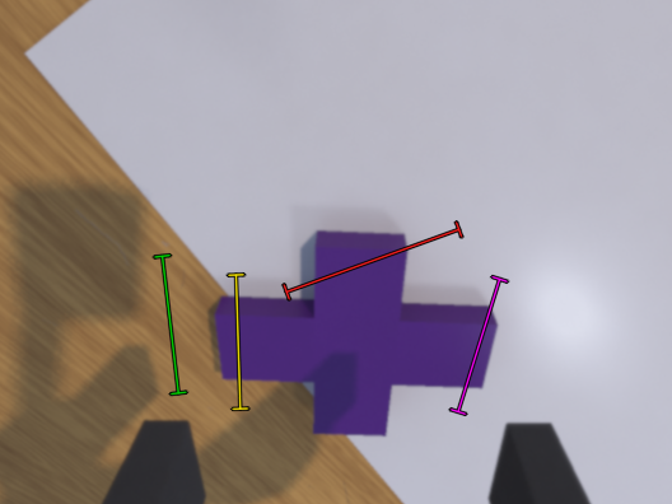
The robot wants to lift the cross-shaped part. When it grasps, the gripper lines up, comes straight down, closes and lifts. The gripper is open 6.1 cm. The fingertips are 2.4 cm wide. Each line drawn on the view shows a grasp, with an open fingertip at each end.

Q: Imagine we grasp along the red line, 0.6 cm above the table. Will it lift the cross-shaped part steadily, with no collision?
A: No
